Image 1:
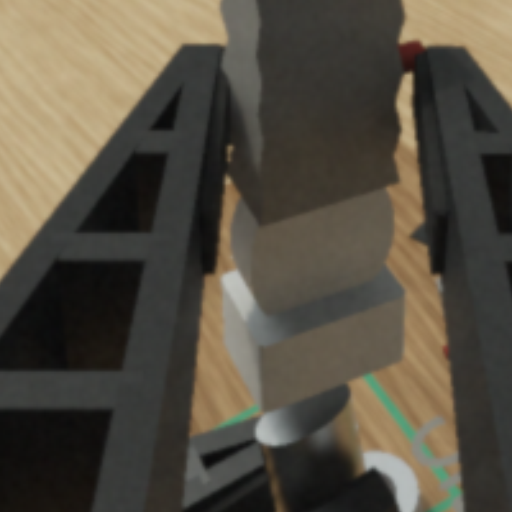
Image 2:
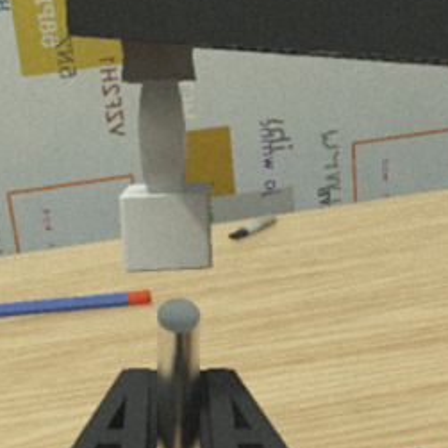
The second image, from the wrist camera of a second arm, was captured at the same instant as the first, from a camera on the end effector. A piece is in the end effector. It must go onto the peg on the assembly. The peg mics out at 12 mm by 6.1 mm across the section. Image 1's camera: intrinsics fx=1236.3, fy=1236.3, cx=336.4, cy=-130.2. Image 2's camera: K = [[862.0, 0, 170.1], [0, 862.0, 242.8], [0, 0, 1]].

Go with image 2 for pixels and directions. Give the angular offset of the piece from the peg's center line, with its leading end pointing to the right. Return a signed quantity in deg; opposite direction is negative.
+3
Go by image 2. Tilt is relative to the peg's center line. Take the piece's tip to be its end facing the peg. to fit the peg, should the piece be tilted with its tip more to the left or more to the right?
left
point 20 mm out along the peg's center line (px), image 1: [277, 295]
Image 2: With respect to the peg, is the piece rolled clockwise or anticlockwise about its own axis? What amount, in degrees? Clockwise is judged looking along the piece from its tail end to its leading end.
2 degrees clockwise
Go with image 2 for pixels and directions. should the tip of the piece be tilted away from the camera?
yes
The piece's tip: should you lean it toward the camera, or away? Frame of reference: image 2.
away
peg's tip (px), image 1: [303, 411]
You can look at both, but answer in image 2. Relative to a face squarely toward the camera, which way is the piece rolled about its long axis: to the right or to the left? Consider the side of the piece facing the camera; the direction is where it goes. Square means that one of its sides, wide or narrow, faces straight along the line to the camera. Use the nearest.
left
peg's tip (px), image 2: [178, 314]
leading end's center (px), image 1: [313, 351]
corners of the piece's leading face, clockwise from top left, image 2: [133, 250], [211, 246], [213, 269], [123, 272]
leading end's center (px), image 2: [170, 258]
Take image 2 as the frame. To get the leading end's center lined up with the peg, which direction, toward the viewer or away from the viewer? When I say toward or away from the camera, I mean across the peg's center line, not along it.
toward
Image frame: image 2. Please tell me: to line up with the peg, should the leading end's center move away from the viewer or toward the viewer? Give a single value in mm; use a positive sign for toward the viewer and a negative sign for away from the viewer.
+3.0
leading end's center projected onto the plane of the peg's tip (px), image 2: [170, 306]
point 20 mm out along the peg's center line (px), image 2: [179, 174]
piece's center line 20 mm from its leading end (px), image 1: [312, 210]
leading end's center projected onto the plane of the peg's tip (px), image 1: [322, 391]
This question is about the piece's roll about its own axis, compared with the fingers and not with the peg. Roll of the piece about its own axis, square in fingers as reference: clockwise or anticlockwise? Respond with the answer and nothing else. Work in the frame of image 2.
anticlockwise
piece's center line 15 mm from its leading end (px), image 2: [164, 150]
